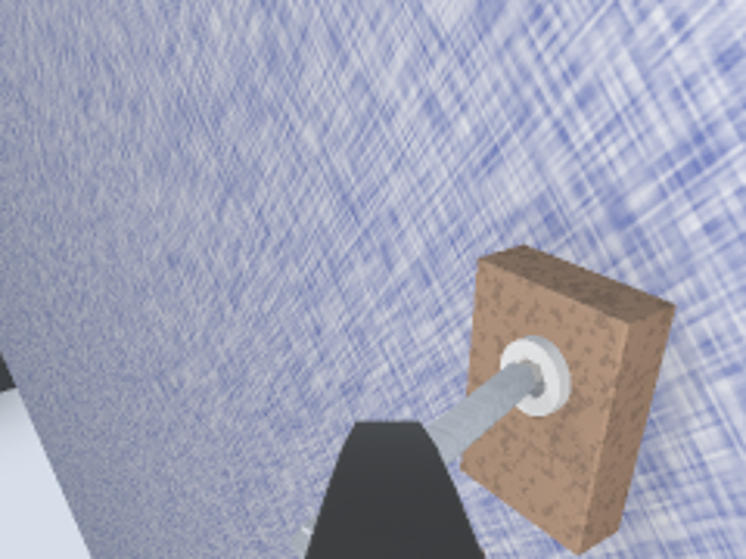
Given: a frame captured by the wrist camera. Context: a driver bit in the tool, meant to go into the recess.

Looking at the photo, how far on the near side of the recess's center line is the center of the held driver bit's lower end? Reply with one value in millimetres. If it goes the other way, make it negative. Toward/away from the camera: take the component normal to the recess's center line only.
-1.2

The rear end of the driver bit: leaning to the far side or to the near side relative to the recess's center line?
near side

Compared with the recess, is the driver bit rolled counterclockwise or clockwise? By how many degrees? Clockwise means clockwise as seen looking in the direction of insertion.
Unclear from this view: somewhere between 16 degrees clockwise and 12 degrees counterclockwise. I'd look again from closer, or from another side.

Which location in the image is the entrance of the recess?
(528, 378)

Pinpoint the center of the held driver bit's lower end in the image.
(519, 378)

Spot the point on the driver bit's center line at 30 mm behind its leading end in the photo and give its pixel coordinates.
(456, 431)

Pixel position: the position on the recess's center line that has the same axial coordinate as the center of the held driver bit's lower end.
(524, 380)

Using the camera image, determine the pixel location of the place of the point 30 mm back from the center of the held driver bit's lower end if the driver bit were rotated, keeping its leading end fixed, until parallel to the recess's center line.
(421, 420)

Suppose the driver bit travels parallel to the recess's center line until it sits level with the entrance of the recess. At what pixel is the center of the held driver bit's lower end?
(524, 376)
